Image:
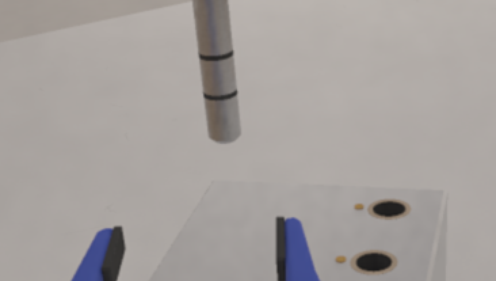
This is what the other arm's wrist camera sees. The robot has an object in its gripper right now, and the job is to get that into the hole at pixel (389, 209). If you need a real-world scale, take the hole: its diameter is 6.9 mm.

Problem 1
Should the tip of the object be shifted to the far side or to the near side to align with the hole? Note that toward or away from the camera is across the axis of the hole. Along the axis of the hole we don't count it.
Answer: far side
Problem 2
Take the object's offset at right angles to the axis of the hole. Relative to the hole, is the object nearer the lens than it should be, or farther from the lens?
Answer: Nearer
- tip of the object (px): [225, 138]
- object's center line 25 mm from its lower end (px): [211, 8]
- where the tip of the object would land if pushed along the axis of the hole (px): [235, 231]
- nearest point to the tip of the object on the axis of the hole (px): [387, 117]
